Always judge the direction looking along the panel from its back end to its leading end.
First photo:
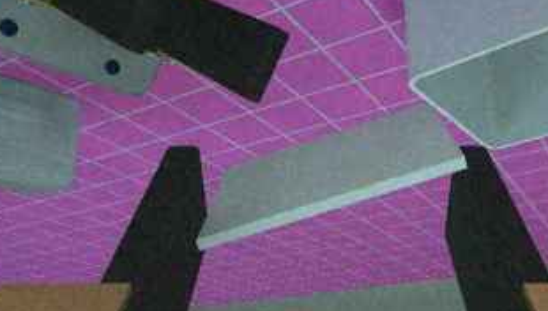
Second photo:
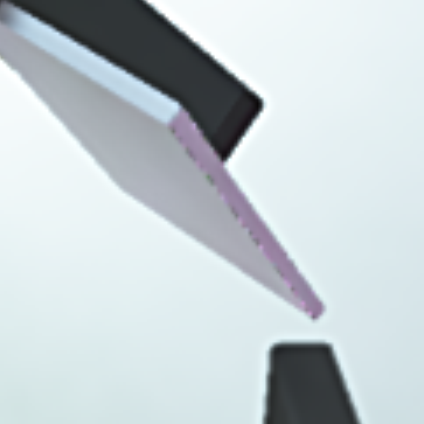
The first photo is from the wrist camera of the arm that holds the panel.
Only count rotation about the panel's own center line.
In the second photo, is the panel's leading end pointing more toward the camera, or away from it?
toward
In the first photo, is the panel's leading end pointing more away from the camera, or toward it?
away
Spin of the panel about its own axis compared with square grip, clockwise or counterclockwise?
counterclockwise
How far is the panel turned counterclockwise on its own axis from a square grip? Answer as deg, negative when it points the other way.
+19
